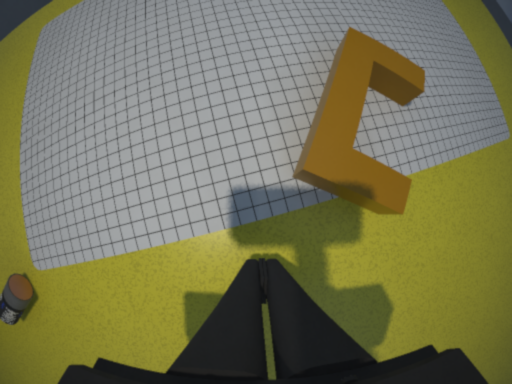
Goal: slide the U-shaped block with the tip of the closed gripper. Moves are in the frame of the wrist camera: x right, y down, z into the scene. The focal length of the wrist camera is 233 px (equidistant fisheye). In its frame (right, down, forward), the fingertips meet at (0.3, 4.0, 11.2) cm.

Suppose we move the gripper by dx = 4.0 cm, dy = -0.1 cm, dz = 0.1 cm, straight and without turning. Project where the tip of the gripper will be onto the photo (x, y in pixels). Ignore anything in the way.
(336, 265)

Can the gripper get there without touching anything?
Yes

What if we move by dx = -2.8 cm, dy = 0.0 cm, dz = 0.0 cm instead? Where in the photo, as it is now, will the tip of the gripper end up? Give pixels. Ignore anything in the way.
(206, 269)

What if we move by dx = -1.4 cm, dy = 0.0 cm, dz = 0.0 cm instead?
(234, 270)
